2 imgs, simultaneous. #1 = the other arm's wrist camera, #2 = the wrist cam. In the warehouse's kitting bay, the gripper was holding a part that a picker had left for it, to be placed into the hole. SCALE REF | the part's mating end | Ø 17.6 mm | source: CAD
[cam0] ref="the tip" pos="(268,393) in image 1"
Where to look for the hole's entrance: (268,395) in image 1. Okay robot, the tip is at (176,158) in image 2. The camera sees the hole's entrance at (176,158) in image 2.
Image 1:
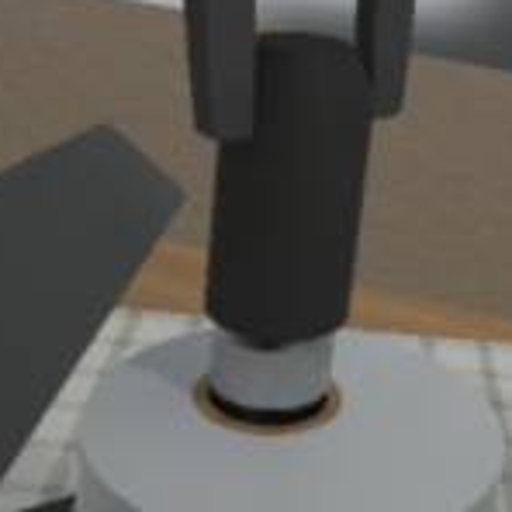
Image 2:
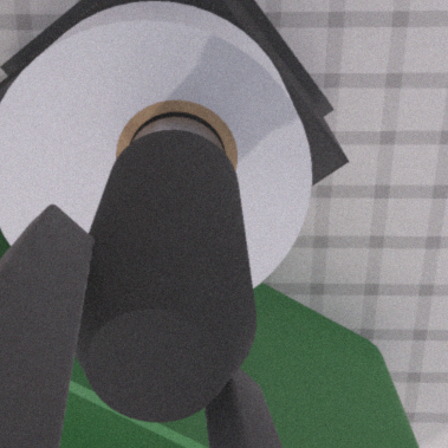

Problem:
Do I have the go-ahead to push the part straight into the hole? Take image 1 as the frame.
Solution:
Yes. It's lined up and straight, so guide it straight in.
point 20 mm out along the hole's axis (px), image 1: (281,272)
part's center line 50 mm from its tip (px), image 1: (301,71)
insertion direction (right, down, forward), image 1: [-0.15, 0.95, 0.26]
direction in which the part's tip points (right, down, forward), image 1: [-0.14, 0.96, 0.25]
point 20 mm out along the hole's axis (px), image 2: (171,208)
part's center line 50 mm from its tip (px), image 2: (157,339)
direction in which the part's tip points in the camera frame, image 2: [0.03, -0.33, 0.94]
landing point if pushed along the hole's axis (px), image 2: (176,158)
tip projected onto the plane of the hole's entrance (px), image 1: (268,394)
